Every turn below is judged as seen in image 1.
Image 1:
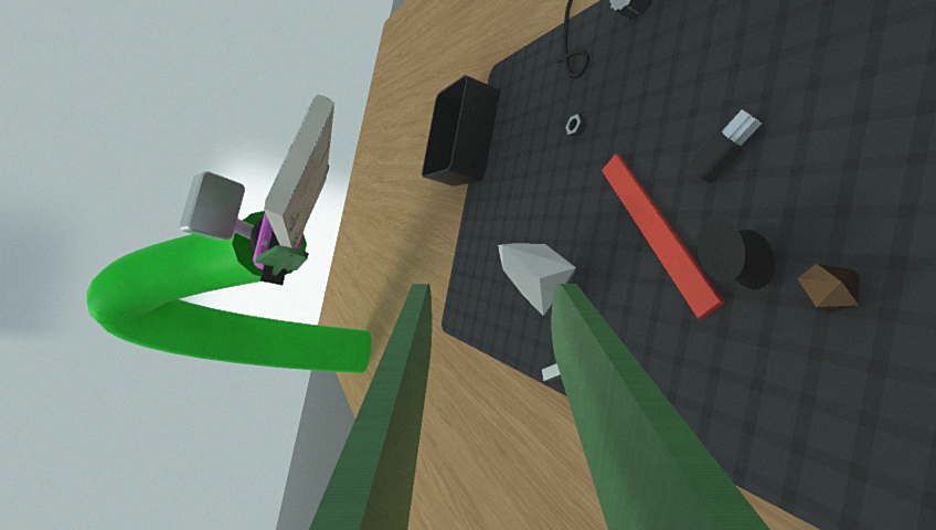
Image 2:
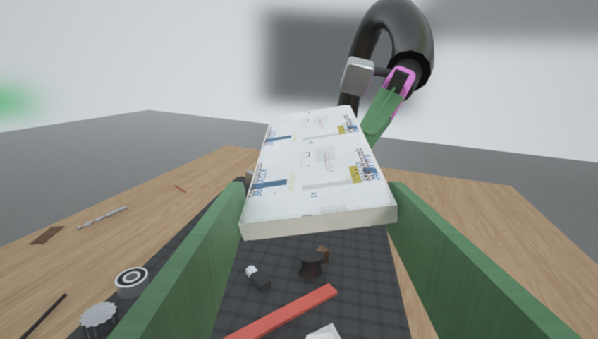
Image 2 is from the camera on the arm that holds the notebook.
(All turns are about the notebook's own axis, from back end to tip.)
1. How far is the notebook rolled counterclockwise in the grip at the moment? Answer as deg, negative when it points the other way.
-10
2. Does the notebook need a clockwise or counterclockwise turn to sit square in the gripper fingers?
Counterclockwise
